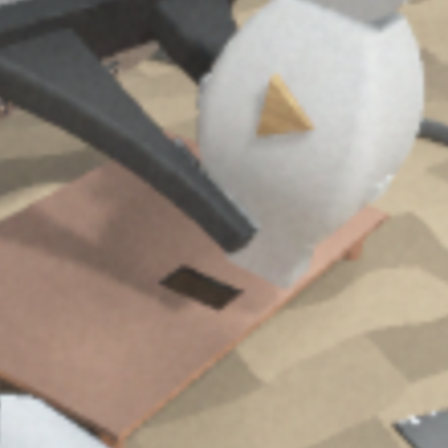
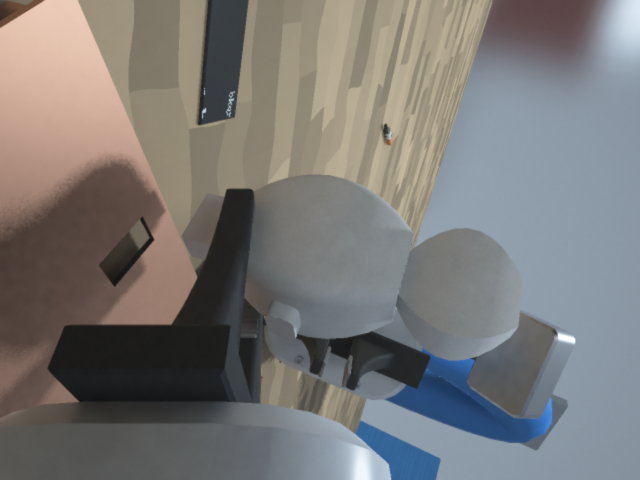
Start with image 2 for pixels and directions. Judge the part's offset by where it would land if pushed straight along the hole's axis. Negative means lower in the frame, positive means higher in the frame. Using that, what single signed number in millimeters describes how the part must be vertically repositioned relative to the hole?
-13.5 mm

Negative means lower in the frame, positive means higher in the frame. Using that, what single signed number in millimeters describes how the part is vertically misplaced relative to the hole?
+13.5 mm

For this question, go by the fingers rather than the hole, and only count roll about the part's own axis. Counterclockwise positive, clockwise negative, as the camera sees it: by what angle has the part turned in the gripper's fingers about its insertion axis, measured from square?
7°

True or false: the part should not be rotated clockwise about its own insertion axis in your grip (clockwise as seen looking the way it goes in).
False

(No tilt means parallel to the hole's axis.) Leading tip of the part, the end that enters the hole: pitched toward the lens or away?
Toward the lens

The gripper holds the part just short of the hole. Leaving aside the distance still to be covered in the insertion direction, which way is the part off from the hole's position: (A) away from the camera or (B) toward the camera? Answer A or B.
A

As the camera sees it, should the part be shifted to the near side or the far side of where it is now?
the near side

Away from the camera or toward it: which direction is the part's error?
Away from the camera.

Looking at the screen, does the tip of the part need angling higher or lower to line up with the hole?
Higher

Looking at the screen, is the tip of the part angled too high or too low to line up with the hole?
Too low
